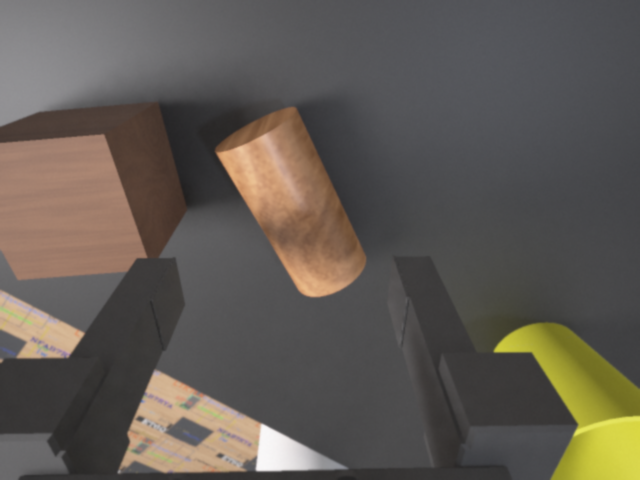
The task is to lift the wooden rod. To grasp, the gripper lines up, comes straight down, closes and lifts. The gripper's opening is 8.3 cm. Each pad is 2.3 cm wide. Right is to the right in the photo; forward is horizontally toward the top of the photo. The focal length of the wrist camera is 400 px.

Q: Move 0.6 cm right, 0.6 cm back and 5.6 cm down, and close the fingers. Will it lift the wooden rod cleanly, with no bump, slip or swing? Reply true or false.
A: true
